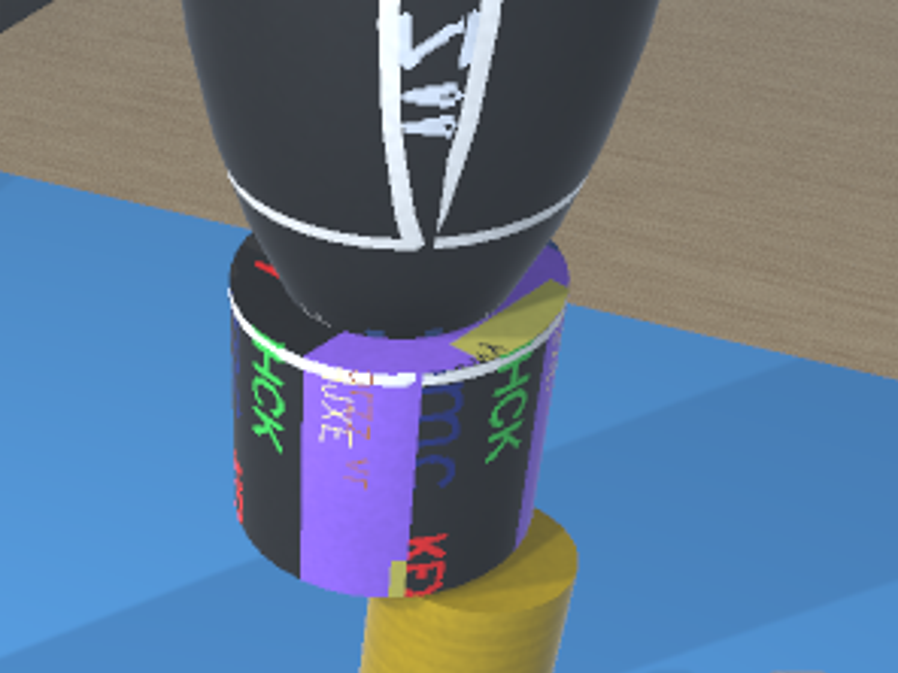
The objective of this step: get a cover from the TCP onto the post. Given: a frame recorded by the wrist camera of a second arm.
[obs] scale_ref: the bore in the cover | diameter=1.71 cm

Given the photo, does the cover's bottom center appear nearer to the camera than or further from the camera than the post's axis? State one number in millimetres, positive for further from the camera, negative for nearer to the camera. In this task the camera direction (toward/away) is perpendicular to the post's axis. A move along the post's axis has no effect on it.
3
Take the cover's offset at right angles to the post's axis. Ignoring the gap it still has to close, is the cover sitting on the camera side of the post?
No
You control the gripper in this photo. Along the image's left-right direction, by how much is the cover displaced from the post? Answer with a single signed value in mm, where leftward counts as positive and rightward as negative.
+8 mm
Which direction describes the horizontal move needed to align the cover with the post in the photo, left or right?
Right
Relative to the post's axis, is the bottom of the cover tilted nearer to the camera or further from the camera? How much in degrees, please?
Further, 5 degrees
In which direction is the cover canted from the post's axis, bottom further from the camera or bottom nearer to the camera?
Further
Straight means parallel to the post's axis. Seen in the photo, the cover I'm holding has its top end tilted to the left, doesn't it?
Yes
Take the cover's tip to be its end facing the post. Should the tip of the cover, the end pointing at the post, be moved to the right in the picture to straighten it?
No
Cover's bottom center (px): [382, 498]
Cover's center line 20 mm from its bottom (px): [397, 279]
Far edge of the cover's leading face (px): [398, 409]
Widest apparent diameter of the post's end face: 204 px
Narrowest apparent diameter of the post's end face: 120 px
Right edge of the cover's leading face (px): [532, 512]
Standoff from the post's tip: 1 mm
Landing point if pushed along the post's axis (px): [381, 511]
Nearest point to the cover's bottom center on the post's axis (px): [478, 535]
